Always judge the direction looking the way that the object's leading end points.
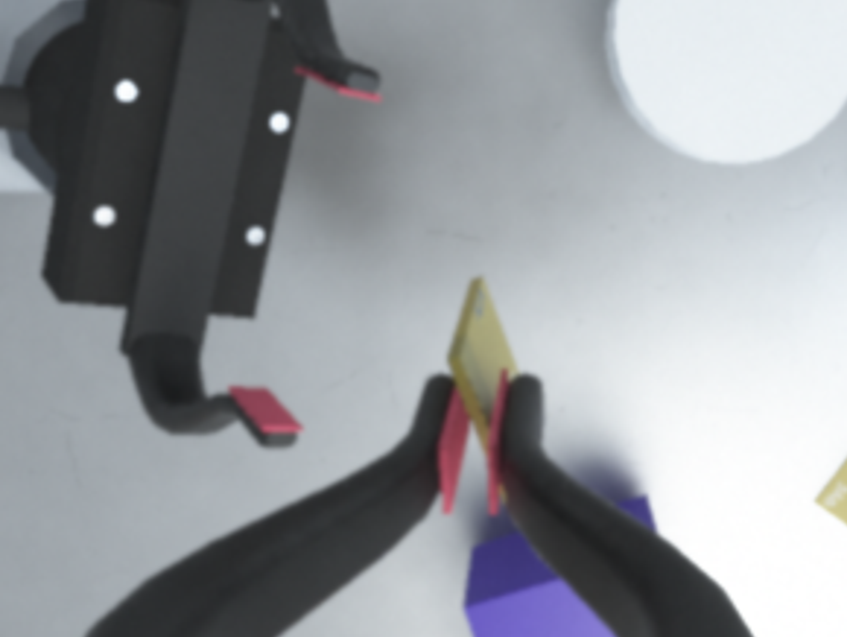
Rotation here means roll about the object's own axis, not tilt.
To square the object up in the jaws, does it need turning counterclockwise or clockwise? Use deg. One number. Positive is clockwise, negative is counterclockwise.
+17

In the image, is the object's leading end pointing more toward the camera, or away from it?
away
